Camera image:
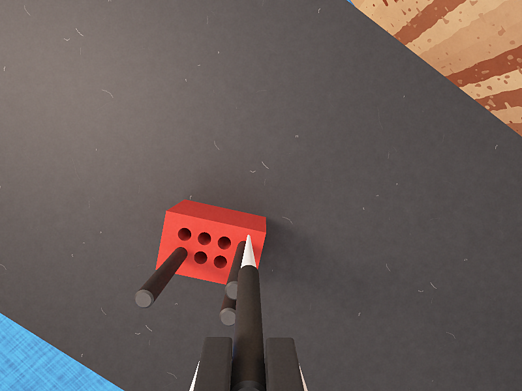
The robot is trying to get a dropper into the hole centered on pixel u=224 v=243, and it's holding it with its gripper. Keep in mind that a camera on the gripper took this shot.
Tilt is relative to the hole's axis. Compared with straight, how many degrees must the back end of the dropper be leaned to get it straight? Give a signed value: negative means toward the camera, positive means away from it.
-4°

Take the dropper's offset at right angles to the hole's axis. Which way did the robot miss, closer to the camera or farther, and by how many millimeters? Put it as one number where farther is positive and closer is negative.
-15.9 mm

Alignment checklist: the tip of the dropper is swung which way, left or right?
left

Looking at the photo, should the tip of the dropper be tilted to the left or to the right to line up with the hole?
To the right.

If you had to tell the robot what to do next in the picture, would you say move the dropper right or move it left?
I'd say move it left.

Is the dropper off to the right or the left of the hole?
It's off to the right.
